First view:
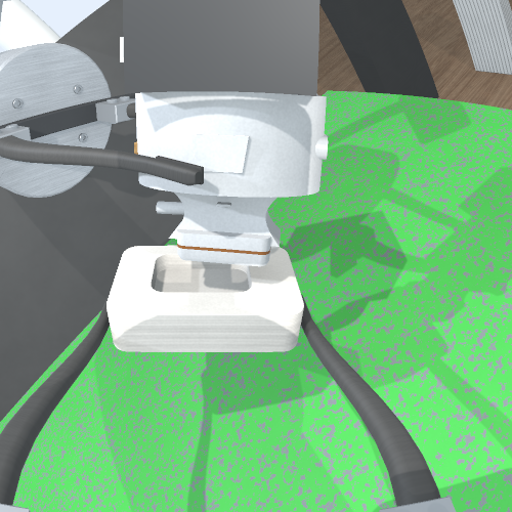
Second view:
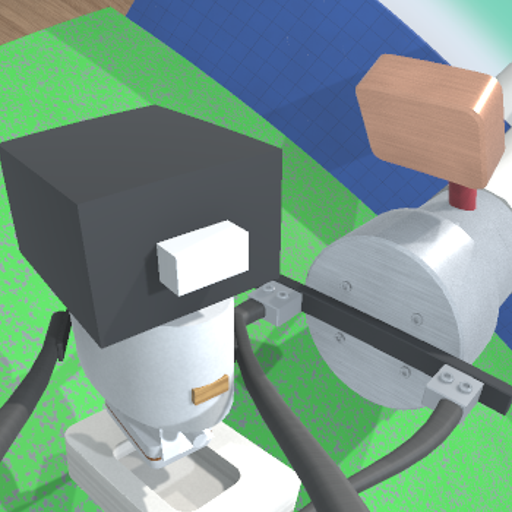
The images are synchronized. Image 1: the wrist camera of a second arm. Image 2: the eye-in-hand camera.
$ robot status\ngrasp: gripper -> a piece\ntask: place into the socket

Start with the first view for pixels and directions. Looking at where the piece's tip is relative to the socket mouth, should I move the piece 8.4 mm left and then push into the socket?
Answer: No. Swing the piece's tail end 7° towards the camera, pivoting on its tip. Roll it 11° counterclockwise, as seen from its tail end. Then make that move, and slide it straight in.

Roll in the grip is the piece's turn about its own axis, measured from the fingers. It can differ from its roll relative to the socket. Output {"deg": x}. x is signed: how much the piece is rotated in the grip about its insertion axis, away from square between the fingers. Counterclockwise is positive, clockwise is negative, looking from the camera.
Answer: {"deg": 29}
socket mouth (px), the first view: x=201, y=271
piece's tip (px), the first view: x=226, y=251
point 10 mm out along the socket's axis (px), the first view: x=201, y=247
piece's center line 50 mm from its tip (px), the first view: x=228, y=100
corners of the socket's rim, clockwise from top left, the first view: x=156, y=254, x=247, y=254, x=253, y=292, x=149, y=292
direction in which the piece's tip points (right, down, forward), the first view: [0.00, 0.87, 0.49]
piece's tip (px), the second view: x=157, y=426
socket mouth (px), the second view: x=175, y=463
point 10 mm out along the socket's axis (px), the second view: x=176, y=437
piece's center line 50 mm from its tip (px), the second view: x=140, y=274
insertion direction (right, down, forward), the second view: [-0.01, 0.85, 0.52]
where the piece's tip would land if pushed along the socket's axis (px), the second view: x=157, y=447
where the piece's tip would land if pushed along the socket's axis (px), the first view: x=225, y=272

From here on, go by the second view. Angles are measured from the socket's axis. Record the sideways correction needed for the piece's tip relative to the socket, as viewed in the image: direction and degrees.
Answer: Left, 5°

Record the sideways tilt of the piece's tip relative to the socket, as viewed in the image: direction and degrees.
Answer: Right, 5°
